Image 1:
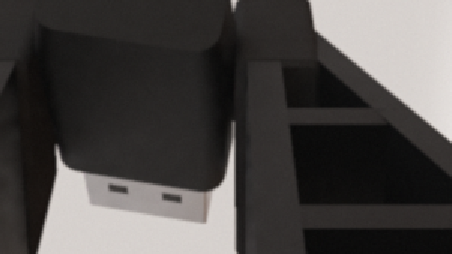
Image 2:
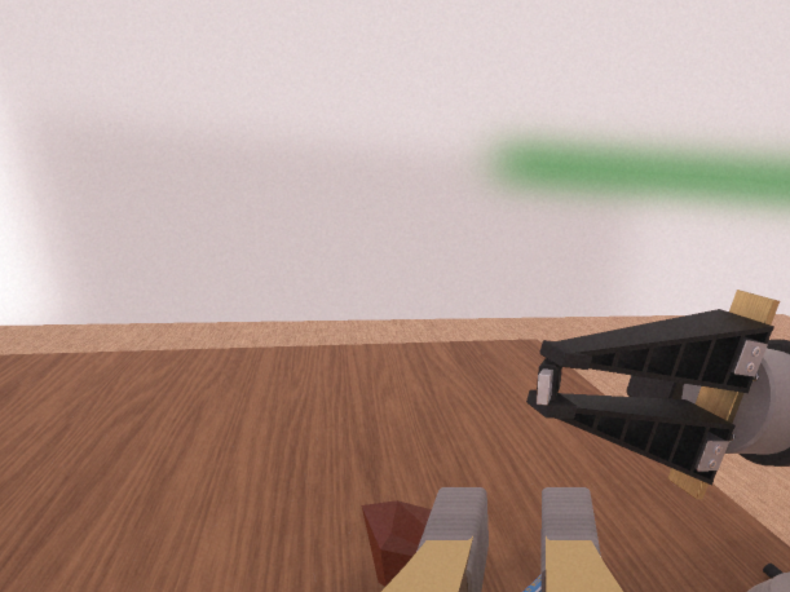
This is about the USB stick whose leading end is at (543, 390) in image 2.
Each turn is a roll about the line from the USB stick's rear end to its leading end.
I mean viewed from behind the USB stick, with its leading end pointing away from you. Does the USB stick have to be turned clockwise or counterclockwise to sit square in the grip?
Counterclockwise
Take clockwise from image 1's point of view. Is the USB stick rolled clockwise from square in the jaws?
Yes
